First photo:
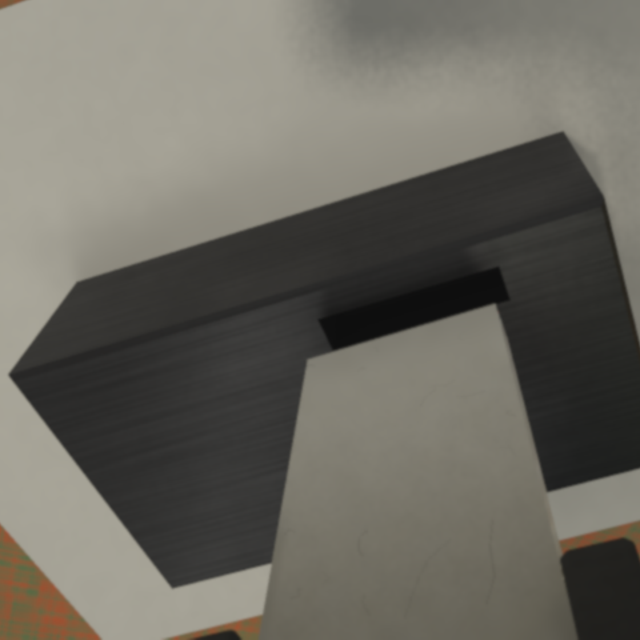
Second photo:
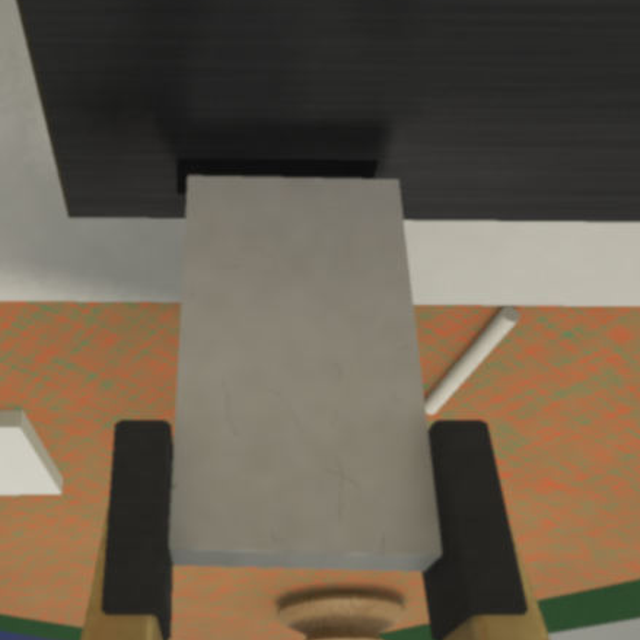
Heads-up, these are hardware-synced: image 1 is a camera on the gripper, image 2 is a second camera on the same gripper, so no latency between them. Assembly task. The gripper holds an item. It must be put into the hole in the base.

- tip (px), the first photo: [407, 347]
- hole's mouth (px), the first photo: [413, 309]
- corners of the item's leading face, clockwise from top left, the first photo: [307, 358], [495, 303], [506, 337], [323, 390]
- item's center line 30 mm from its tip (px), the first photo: [413, 532]
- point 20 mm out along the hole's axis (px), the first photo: [418, 408]
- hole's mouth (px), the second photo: [275, 177]
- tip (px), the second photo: [290, 194]
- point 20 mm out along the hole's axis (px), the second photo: [279, 279]
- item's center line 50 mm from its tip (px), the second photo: [300, 514]
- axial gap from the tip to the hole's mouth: 5.7 mm
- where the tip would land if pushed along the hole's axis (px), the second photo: [289, 166]
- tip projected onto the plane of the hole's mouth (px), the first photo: [406, 322]

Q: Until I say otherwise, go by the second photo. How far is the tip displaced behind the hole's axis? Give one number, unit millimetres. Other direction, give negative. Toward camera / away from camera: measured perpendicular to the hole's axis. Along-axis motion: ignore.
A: -1.8

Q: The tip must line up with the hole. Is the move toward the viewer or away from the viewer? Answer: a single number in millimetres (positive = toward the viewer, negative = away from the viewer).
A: -1.8

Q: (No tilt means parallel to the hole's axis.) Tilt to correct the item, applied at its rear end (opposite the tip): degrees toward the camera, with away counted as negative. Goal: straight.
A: 2°

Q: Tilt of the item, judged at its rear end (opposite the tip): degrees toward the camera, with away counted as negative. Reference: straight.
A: -2°

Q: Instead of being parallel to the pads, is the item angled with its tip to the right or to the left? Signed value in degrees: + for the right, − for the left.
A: 1

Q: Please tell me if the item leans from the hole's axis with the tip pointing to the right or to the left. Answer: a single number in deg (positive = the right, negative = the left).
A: 1

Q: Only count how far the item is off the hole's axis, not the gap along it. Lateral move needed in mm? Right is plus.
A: -2.2 mm
